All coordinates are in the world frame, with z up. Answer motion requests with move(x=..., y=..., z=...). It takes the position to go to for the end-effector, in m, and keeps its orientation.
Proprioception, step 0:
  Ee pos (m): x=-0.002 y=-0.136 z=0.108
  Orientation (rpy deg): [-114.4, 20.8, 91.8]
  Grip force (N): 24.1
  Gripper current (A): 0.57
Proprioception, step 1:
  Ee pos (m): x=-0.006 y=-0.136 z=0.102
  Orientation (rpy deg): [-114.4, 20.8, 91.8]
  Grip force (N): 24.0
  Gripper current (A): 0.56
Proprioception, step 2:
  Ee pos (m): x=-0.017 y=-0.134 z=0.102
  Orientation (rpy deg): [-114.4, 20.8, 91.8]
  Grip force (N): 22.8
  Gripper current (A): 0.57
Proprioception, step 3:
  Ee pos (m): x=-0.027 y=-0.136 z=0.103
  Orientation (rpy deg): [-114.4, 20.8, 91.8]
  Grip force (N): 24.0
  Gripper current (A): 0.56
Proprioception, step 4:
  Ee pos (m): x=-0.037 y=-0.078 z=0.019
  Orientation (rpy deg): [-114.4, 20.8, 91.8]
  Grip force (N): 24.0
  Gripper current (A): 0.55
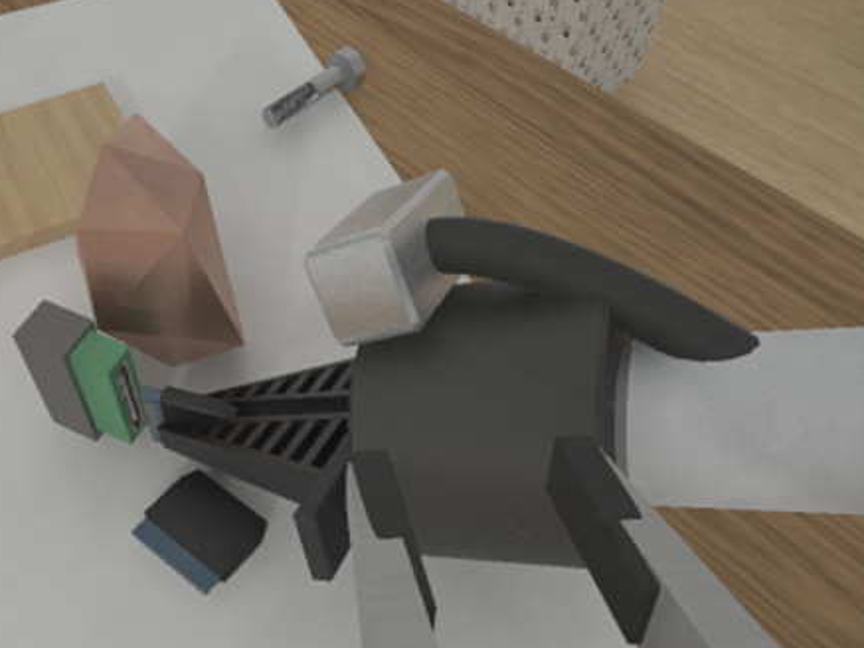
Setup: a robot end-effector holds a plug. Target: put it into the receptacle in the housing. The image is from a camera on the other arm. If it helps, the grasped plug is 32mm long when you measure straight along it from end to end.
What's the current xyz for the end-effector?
x=-0.037 y=-0.078 z=0.019
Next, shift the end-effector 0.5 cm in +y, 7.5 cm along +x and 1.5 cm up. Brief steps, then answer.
Now at x=-0.037 y=-0.078 z=0.019
Move by x=0.075 y=0.005 z=0.015
x: -0.037 + 0.075 = 0.038
y: -0.078 + 0.005 = -0.073
z: 0.019 + 0.015 = 0.034
So: move(x=0.038, y=-0.073, z=0.034)
